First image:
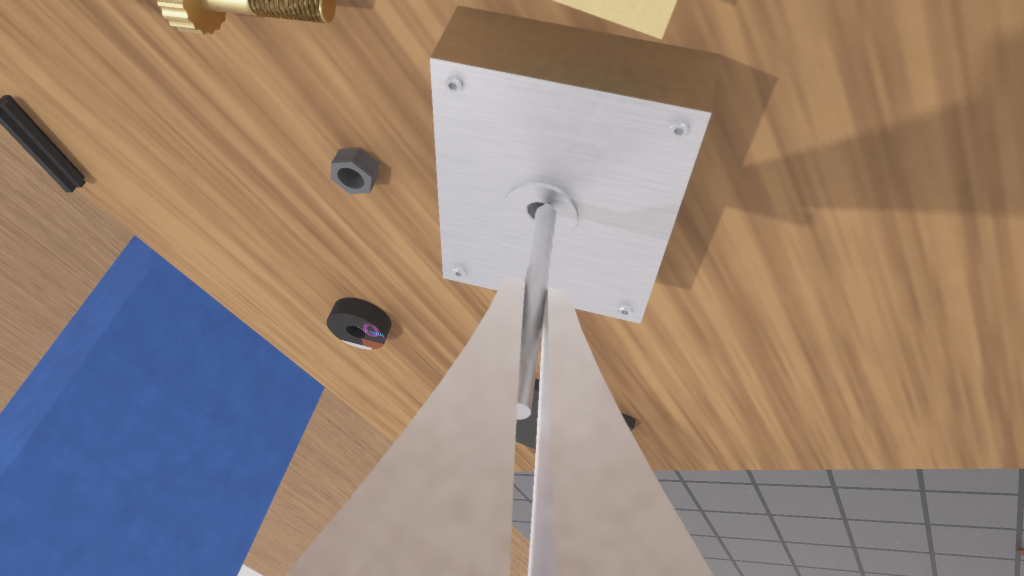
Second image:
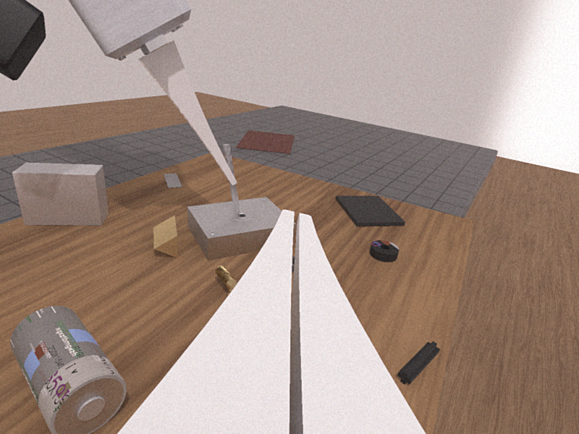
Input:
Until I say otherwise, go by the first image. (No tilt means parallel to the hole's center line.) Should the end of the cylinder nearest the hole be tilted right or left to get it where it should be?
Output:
right
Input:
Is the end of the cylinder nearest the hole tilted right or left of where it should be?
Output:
left
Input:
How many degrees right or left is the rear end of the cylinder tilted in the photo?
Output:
5° right.
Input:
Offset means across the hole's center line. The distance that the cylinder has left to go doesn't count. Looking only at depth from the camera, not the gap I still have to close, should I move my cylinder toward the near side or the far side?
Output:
Toward the far side.
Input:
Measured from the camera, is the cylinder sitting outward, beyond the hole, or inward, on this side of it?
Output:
Inward
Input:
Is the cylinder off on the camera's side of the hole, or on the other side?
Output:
the camera's side
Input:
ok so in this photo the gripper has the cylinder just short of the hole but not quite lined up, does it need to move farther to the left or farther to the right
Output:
farther to the left
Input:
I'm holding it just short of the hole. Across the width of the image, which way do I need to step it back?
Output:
To the left.
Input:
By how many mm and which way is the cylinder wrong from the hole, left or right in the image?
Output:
1.2 mm right
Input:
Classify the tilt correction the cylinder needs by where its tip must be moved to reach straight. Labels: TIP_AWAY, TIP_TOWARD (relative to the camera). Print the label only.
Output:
TIP_TOWARD
